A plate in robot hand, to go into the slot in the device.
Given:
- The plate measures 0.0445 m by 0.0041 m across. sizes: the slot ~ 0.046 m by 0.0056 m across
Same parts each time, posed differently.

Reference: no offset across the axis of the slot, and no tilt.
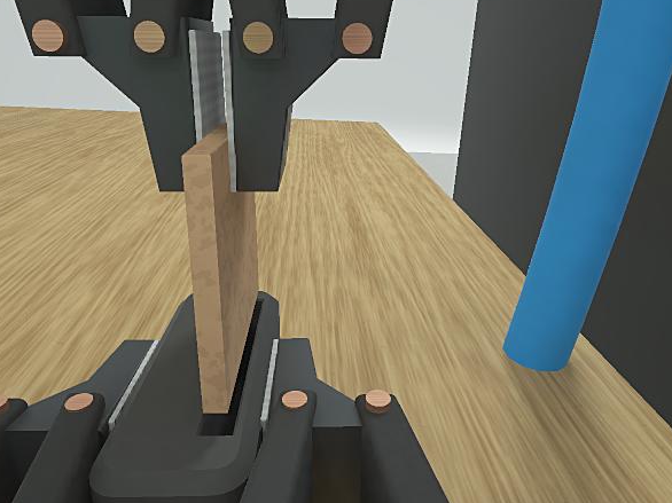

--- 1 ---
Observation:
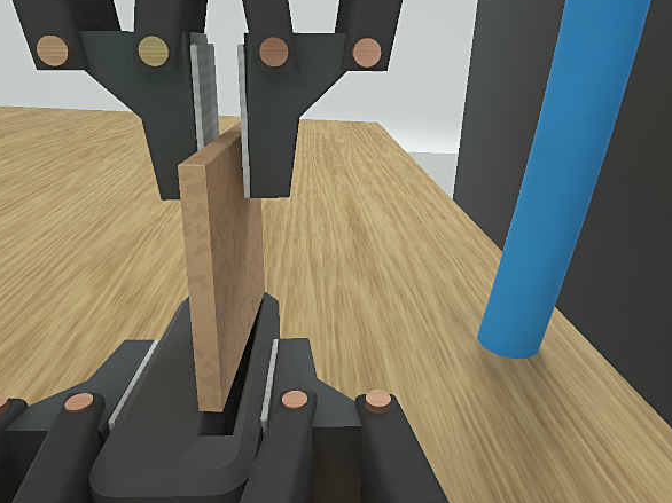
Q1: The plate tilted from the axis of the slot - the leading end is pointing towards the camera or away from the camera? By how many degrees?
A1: 0 degrees
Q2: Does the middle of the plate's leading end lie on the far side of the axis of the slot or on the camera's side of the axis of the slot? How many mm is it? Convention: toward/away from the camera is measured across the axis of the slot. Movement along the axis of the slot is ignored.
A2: 3 mm to the far side
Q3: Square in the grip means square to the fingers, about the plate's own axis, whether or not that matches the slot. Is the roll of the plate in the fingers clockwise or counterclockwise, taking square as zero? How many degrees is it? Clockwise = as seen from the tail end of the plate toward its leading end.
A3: 7 degrees clockwise
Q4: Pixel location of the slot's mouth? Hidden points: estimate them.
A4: (237, 352)
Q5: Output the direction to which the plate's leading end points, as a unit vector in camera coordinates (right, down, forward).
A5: [-0.01, 0.96, 0.30]
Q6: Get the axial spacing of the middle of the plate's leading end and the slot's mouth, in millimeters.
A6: 1

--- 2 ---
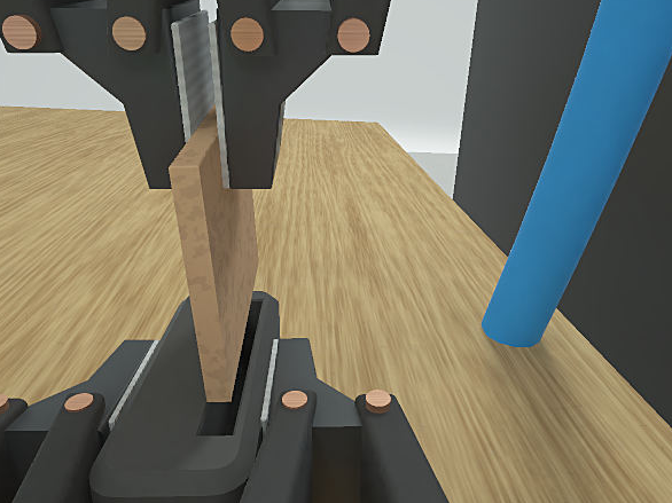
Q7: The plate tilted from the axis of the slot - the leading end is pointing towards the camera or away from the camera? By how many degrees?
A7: 8 degrees away
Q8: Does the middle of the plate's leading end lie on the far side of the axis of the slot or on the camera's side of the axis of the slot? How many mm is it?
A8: 3 mm to the far side
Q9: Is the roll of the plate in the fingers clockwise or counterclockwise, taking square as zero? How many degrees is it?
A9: 0 degrees
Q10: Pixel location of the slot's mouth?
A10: (237, 352)
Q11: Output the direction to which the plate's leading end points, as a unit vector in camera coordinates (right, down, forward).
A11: [0.01, 0.90, 0.43]
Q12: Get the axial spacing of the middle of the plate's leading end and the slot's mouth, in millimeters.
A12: 6

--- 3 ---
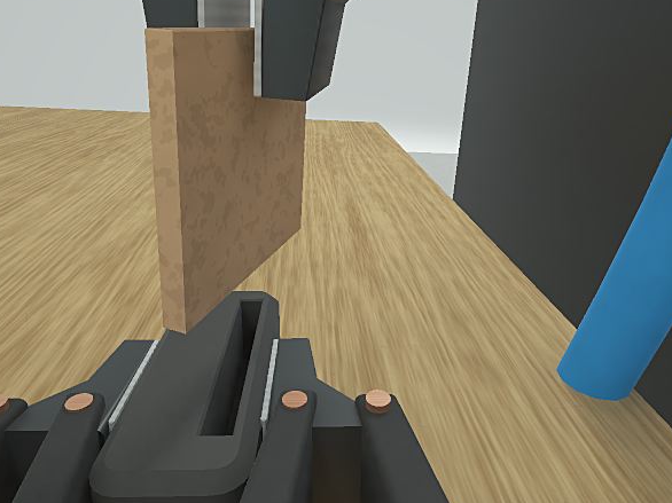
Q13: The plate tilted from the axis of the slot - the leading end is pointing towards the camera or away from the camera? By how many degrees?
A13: 4 degrees away
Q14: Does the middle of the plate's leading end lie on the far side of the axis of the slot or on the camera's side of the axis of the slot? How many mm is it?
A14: 4 mm to the camera's side
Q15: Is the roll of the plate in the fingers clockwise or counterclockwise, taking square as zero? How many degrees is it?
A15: 10 degrees clockwise
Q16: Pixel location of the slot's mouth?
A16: (237, 352)
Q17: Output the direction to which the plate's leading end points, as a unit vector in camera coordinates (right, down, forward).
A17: [-0.06, 0.94, 0.34]
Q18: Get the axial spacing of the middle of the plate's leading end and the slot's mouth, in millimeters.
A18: 21

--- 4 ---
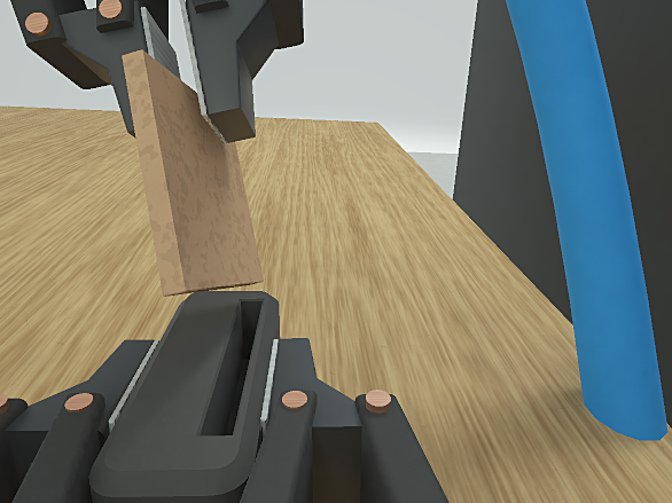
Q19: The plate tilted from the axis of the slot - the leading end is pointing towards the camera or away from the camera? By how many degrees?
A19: 29 degrees towards
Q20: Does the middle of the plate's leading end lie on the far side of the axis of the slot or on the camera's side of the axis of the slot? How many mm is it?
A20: 4 mm to the far side
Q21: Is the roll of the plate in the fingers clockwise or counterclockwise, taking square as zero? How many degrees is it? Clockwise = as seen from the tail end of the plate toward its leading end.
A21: 10 degrees clockwise
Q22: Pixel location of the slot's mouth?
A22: (237, 352)
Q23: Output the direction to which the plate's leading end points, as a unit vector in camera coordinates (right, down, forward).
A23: [0.22, 0.96, -0.16]
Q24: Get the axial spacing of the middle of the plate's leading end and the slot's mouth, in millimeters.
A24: 13
